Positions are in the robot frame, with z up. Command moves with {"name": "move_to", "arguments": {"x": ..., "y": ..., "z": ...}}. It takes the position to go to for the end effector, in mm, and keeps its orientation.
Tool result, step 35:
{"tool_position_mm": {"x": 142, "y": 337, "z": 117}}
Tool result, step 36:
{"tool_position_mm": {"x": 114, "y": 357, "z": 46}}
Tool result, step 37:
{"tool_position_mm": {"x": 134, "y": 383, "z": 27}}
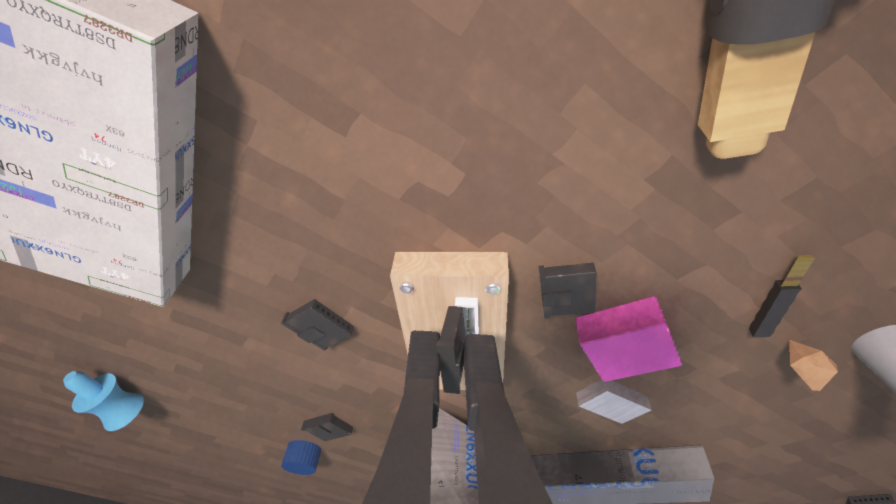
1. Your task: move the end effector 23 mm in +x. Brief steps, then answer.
Now at {"x": 134, "y": 383, "z": 27}
Move by {"x": 23, "y": 0, "z": 0}
x: 134 + 23 = 157
y: 383 + 0 = 383
z: 27 + 0 = 27
So: {"name": "move_to", "arguments": {"x": 157, "y": 383, "z": 27}}

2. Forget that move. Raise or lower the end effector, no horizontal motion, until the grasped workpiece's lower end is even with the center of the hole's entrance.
{"name": "move_to", "arguments": {"x": 134, "y": 383, "z": 25}}
